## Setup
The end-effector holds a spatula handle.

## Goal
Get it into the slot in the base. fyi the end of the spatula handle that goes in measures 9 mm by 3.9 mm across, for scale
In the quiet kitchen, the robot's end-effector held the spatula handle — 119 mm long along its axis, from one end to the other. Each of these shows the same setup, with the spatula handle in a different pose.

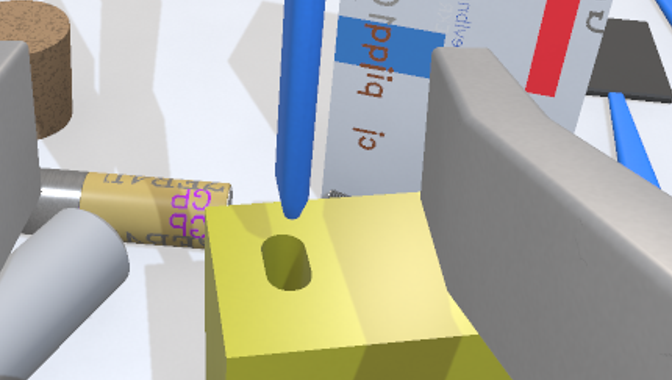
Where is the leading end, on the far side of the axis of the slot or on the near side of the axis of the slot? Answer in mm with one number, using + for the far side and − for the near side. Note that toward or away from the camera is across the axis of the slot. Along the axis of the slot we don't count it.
0
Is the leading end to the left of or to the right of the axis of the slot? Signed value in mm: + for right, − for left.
0
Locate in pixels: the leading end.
(290, 206)

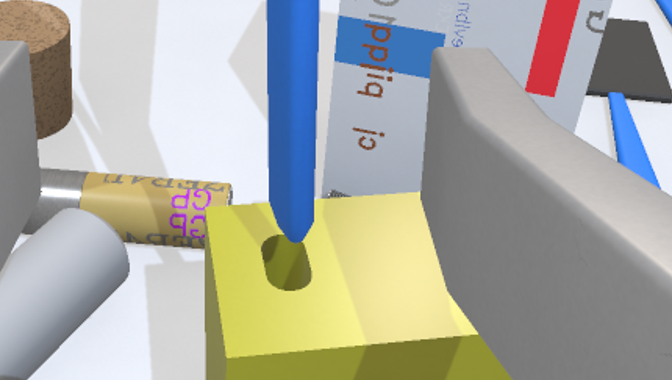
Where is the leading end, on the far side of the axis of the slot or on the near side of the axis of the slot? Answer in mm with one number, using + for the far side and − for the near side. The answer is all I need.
-1
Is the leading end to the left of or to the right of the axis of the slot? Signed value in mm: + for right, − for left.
0
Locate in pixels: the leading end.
(290, 230)

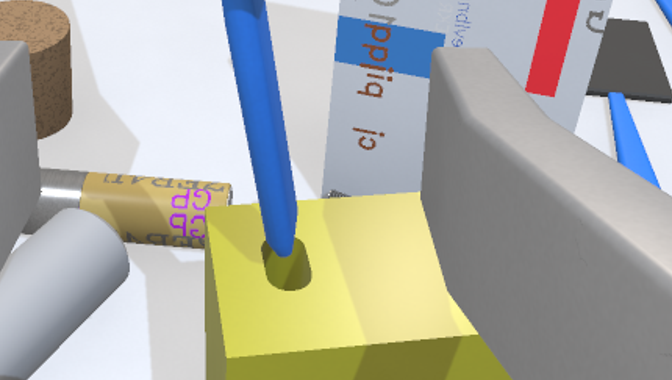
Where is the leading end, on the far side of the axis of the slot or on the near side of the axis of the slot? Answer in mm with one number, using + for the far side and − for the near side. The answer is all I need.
-2
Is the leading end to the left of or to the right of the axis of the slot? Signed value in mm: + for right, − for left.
0
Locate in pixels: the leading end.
(285, 243)

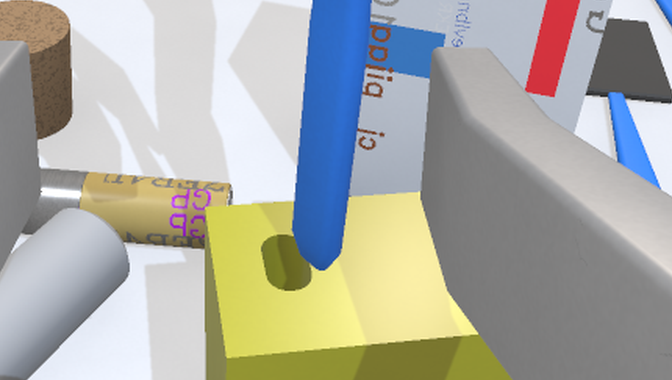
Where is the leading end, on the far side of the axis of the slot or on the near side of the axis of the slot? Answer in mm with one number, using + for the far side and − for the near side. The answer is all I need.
+1
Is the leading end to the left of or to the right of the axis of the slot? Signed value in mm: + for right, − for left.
+4
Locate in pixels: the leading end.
(314, 259)

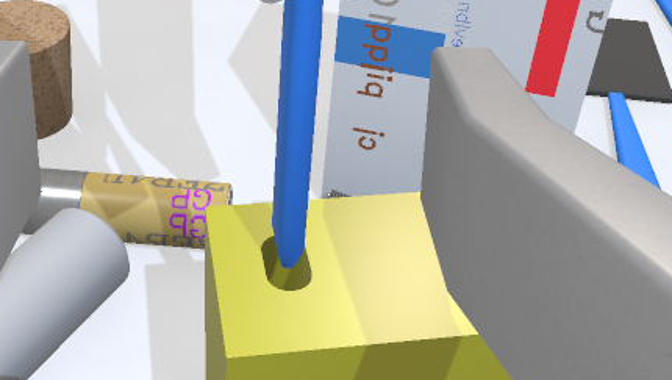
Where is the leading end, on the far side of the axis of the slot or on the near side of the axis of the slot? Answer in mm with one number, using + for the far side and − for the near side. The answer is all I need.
0
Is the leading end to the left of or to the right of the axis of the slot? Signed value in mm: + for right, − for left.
0
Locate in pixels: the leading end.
(286, 255)

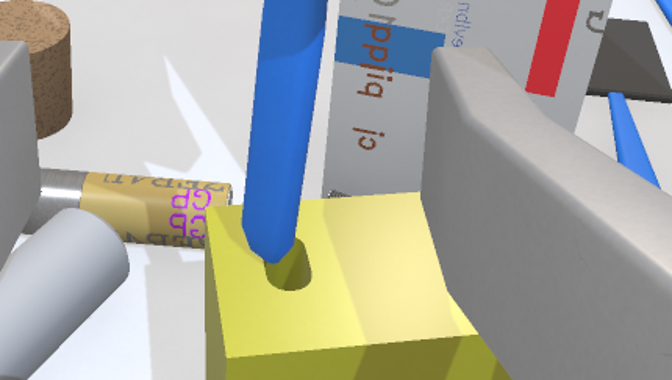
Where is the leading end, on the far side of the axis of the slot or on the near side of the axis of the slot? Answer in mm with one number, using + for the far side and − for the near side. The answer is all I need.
0
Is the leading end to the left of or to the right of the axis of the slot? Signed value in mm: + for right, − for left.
-3
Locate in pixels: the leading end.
(265, 252)

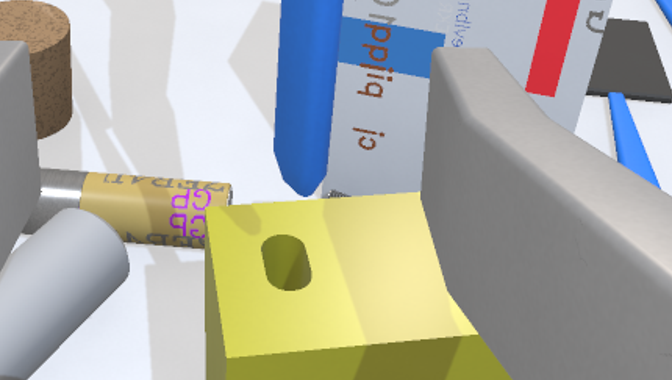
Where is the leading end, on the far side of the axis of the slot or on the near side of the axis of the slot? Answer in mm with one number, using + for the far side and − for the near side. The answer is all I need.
-6
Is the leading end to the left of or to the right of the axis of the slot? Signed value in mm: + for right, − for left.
+1
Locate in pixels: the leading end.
(298, 184)

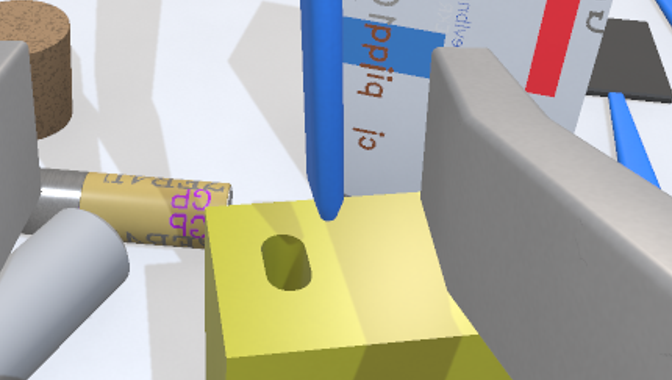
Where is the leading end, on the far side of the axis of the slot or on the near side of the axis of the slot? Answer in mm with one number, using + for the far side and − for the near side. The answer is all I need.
-1
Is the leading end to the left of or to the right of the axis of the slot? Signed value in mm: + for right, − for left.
+5
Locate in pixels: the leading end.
(325, 208)
